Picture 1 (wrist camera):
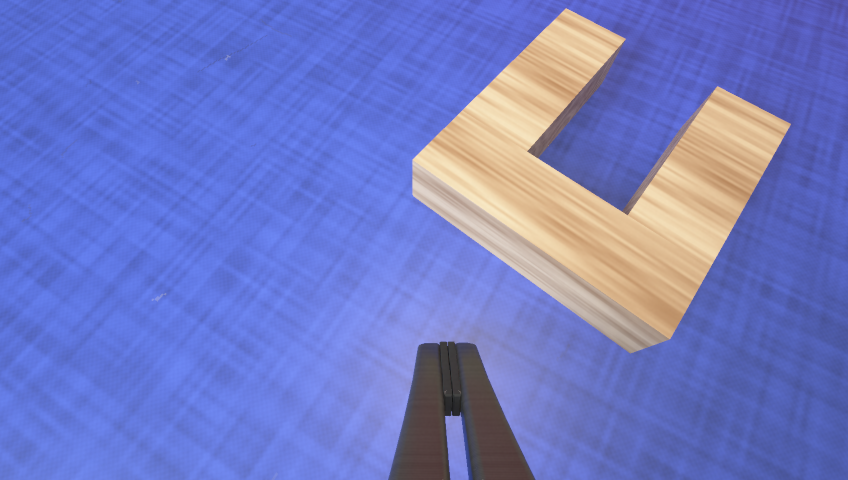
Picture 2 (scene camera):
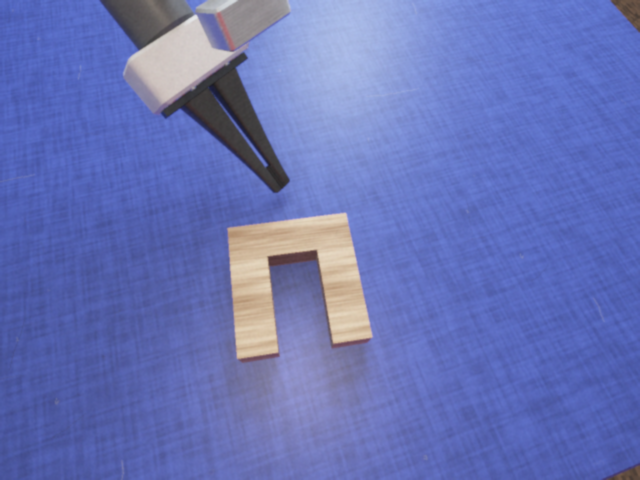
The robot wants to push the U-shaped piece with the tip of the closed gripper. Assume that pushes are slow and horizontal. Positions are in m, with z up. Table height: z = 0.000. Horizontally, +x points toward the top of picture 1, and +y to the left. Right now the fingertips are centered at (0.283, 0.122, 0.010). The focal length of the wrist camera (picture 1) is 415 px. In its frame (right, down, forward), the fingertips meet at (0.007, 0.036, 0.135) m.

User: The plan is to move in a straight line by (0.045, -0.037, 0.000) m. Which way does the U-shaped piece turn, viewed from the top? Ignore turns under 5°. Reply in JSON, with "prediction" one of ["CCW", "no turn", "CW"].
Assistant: {"prediction": "no turn"}
